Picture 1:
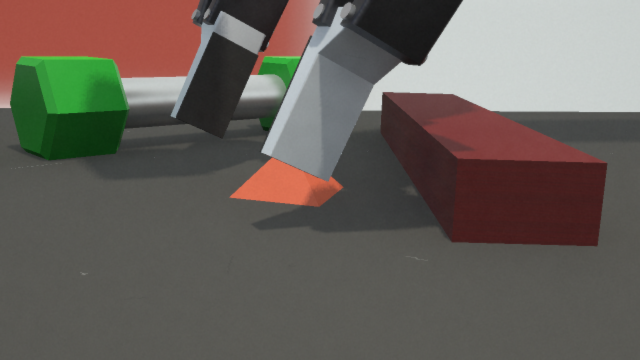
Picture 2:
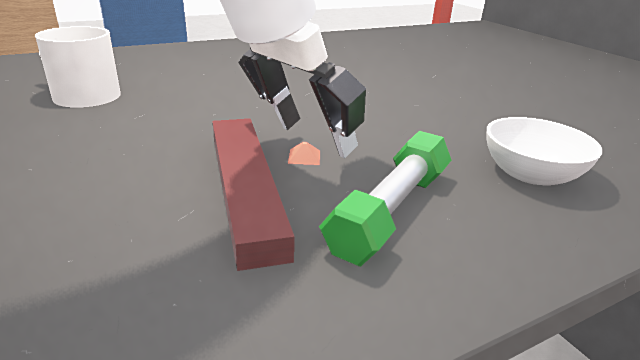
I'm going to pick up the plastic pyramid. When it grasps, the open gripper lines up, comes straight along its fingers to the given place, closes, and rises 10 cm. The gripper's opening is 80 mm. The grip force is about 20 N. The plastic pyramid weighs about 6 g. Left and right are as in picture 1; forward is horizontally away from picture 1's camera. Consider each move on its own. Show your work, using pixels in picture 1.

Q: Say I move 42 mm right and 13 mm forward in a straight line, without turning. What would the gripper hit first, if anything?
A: Path of the gripper's tip: [237, 144] to [358, 142]
Height above the table: 19 mm to 19 mm
After 32 mm, a finger hits the bar at [445, 147].
Answer: The bar

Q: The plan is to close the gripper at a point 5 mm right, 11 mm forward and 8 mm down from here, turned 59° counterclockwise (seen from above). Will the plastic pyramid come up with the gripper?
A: Open fingertips: [144, 156] and [364, 164]
Their height above the table: 11 mm
Way in: clear.
The fingers overlap it by 5 mm from their tips.
They meet a corner or a slope.
That's too steep for friction to hold.
Answer: No.

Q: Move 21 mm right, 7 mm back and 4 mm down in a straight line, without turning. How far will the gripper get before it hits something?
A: Path of the gripper's tip: [237, 144] to [298, 160]
Height above the table: 19 mm to 15 mm
Nothing is in the way.
Answer: All the way

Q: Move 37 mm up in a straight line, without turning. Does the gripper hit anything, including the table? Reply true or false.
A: Path of the gripper's tip: [237, 144] to [238, 33]
Height above the table: 19 mm to 56 mm
Nothing is in the way.
Answer: false
